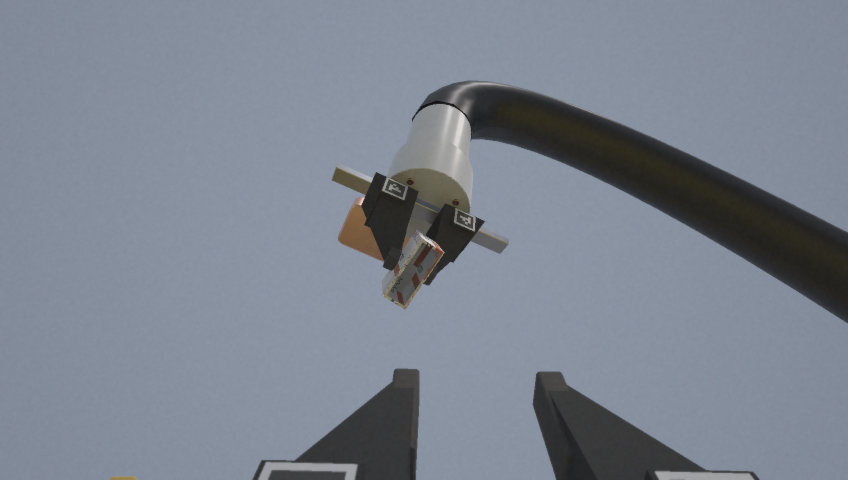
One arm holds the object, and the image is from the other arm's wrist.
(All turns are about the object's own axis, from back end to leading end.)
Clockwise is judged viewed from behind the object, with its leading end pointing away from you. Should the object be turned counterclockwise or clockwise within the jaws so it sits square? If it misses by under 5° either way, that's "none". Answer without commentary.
Clockwise

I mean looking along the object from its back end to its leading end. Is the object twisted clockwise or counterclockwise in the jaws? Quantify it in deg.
Counterclockwise, 10°

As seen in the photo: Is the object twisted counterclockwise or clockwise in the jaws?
Clockwise

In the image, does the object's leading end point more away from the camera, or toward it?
Toward
